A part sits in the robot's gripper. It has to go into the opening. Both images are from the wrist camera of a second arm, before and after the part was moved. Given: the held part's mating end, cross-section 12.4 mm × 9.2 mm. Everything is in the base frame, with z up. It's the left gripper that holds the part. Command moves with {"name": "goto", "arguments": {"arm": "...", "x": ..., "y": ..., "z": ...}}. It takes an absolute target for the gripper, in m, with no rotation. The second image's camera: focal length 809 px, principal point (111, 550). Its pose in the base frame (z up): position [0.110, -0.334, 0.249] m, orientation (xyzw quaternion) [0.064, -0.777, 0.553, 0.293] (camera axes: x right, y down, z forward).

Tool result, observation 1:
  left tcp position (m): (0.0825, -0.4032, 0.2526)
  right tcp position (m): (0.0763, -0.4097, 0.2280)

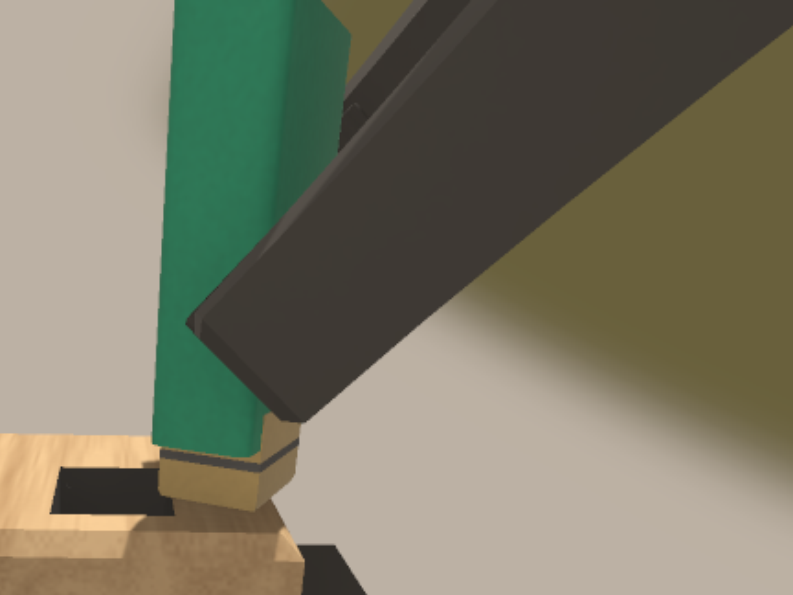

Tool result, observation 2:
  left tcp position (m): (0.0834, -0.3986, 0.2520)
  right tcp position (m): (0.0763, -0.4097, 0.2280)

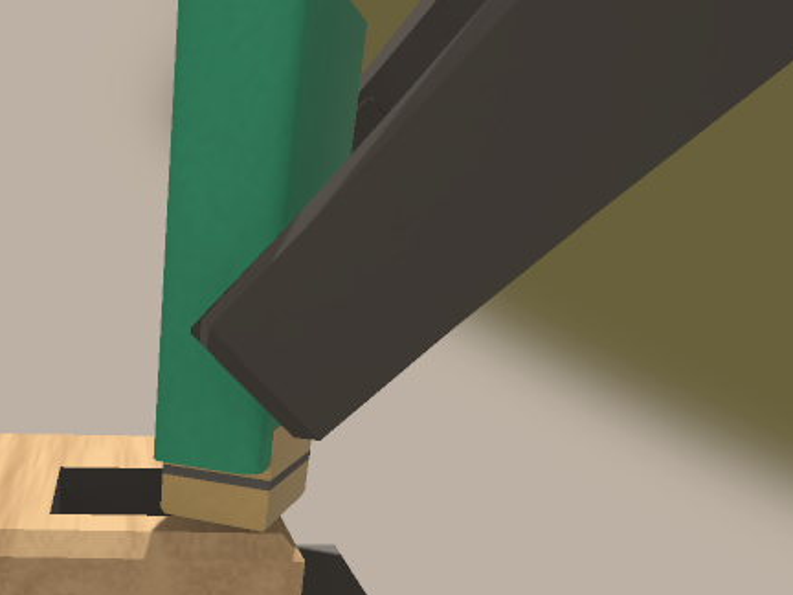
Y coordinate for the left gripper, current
-0.3986
